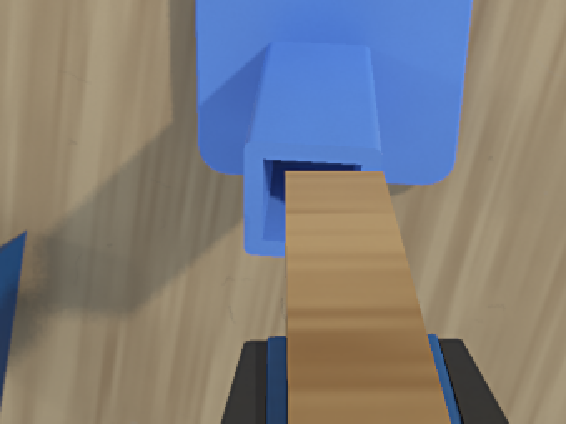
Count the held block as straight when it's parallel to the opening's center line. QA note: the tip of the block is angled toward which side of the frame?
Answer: Left
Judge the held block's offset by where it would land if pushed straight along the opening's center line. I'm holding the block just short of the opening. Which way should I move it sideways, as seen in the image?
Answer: Left.
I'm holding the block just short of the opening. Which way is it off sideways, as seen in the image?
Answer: Right.
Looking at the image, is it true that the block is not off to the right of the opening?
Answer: No
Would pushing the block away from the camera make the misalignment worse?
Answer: No
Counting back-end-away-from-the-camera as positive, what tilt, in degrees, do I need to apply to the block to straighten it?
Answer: 4 degrees
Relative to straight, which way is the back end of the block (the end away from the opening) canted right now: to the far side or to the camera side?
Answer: Camera side
